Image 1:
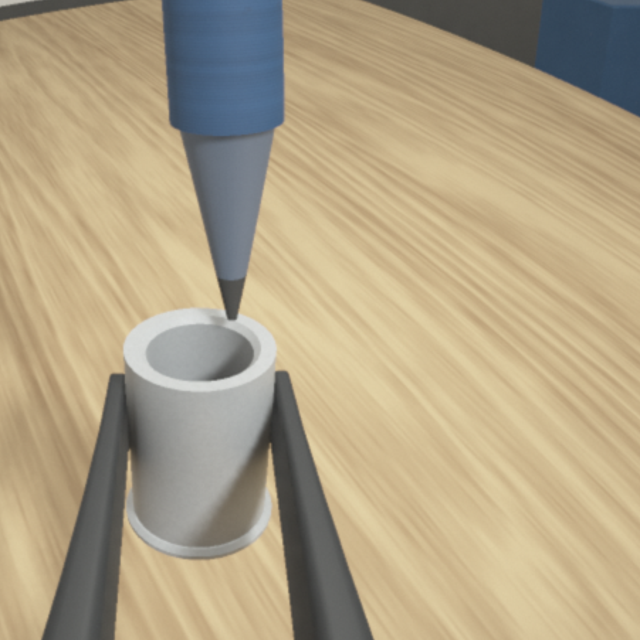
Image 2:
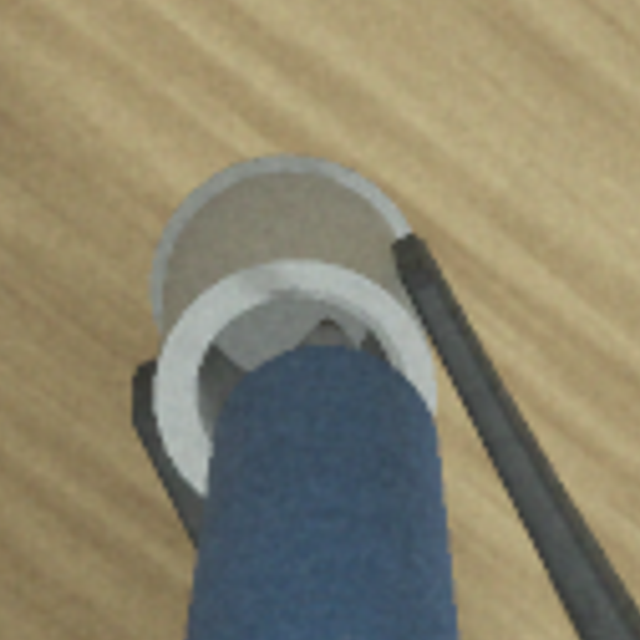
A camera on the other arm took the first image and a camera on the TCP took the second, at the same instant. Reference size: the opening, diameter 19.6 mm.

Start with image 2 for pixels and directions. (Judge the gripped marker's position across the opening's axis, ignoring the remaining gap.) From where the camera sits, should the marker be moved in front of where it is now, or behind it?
behind
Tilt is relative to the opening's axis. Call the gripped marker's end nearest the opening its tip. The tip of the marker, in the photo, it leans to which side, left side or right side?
right
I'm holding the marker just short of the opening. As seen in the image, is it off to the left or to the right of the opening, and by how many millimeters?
To the right, 3.7 mm
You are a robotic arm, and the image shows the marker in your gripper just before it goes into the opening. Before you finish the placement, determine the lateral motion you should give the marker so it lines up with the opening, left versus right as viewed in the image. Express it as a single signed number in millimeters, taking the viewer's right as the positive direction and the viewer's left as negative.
-3.7 mm
